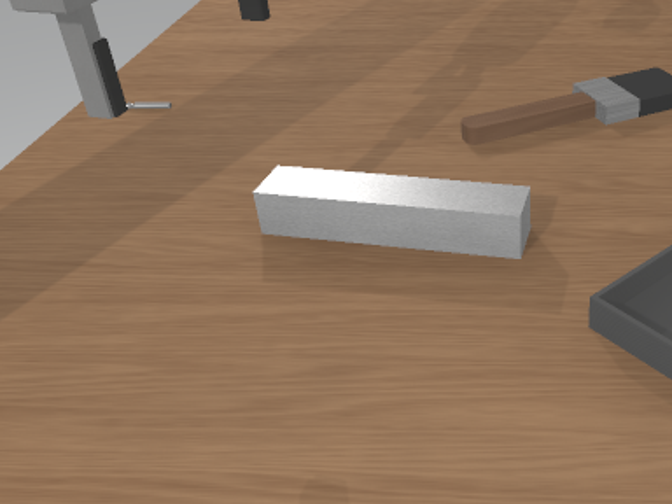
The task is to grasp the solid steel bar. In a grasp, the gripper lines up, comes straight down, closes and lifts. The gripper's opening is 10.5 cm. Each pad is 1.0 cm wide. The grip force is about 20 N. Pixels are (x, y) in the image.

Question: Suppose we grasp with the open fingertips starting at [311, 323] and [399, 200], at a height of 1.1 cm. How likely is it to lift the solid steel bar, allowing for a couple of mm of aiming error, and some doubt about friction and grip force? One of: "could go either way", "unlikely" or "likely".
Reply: could go either way
